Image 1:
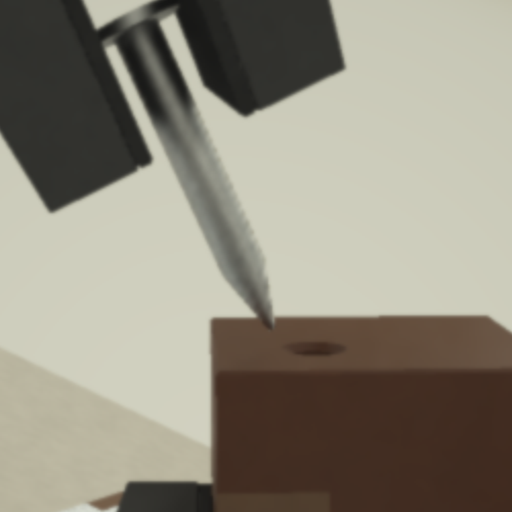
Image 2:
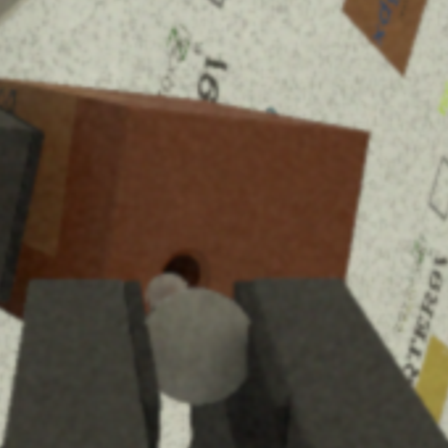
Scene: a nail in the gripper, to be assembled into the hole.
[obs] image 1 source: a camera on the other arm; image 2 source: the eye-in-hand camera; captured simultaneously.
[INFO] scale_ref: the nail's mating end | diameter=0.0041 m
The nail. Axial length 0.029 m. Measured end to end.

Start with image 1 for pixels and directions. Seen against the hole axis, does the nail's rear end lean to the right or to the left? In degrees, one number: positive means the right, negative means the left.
-25
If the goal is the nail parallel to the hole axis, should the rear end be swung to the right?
Yes
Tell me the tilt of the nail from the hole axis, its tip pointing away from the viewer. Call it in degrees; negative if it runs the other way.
2
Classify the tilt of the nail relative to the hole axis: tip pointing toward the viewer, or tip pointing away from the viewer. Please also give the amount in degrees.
Away, 2°
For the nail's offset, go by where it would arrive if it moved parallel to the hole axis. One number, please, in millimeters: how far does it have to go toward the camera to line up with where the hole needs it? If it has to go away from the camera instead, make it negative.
-0.8 mm
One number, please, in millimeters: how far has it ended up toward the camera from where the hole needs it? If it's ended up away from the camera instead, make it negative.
+0.8 mm
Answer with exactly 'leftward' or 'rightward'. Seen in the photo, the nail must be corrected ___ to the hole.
rightward
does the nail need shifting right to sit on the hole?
yes
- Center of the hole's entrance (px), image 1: (314, 348)
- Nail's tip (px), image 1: (272, 329)
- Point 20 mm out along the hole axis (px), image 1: (319, 118)
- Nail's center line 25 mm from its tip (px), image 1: (150, 61)
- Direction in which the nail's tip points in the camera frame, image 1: [0.42, 0.86, 0.29]
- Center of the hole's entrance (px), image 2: (185, 277)
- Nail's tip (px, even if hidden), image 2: (160, 283)
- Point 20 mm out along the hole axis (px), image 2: (303, 325)
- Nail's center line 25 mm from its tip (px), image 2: (191, 337)
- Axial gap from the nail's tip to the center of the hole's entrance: 1.9 mm
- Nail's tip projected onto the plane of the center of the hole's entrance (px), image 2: (151, 279)
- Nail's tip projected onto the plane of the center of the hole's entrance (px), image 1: (271, 349)
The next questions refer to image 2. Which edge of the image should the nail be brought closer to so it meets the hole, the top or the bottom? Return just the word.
top
